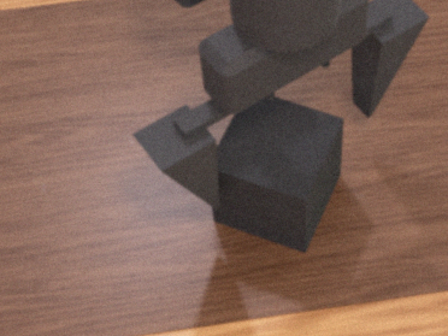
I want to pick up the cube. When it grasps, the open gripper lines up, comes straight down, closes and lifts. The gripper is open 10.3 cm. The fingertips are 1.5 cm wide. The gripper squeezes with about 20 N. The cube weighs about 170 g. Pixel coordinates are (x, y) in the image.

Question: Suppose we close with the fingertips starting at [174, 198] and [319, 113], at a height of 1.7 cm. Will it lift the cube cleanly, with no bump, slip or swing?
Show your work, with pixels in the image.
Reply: Way in: clear.
The fingers overlap it by 4.0 cm from their tips.
They meet a corner or a slope.
That's too steep for friction to hold.
Answer: No
